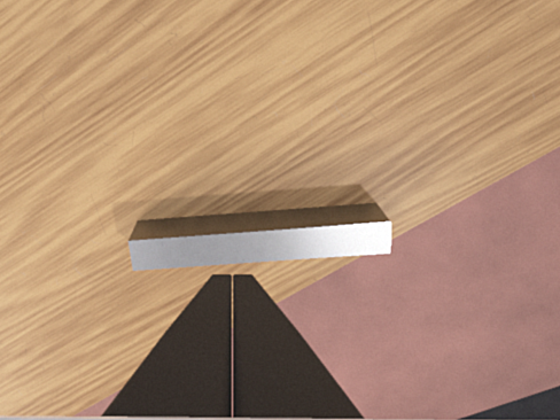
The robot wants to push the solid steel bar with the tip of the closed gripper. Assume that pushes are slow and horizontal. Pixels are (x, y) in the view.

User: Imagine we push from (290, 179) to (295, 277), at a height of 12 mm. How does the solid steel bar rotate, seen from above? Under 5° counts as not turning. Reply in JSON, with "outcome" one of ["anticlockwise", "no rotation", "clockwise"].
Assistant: {"outcome": "clockwise"}

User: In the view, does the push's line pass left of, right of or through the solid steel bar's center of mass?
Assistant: Right of it

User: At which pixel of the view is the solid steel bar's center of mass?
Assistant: (257, 235)

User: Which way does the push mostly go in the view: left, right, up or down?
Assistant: down
